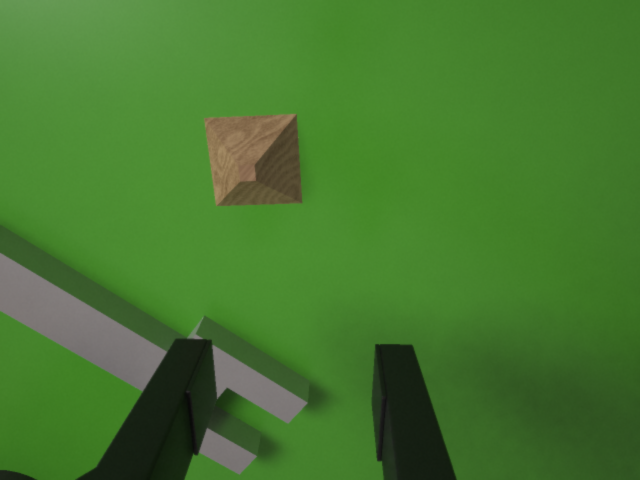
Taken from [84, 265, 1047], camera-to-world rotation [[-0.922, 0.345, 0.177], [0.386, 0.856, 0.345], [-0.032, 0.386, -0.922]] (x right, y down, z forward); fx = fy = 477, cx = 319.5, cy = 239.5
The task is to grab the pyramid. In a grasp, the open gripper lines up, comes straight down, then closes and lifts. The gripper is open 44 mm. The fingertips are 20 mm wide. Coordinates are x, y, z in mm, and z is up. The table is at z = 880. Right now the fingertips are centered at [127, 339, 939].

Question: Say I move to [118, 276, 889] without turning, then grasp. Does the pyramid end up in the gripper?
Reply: No.

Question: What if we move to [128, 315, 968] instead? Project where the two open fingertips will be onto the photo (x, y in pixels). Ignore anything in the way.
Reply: [126, 372] and [339, 378]

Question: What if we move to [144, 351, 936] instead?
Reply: [185, 411] and [331, 415]
